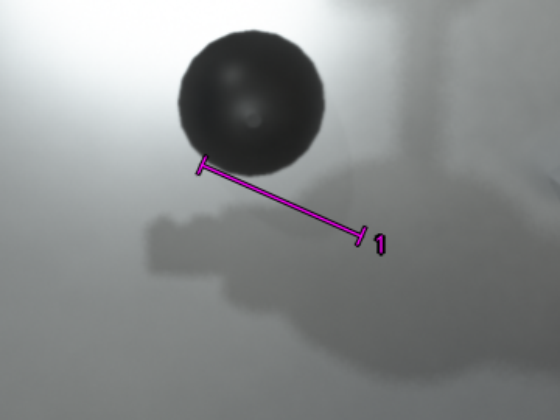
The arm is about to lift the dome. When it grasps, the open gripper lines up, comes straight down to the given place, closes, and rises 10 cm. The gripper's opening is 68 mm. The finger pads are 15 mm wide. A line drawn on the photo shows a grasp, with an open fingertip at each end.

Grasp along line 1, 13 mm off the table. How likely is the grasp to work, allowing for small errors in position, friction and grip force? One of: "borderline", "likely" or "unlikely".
unlikely
